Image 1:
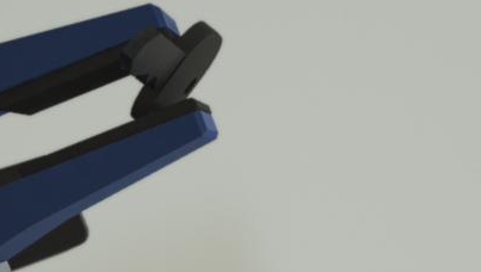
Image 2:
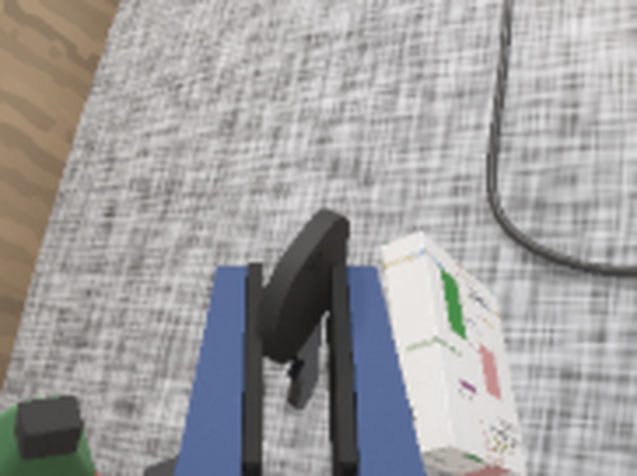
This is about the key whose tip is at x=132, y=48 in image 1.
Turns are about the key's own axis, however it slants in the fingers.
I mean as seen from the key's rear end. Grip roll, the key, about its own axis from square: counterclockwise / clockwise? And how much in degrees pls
31 deg clockwise

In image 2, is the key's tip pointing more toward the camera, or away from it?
away
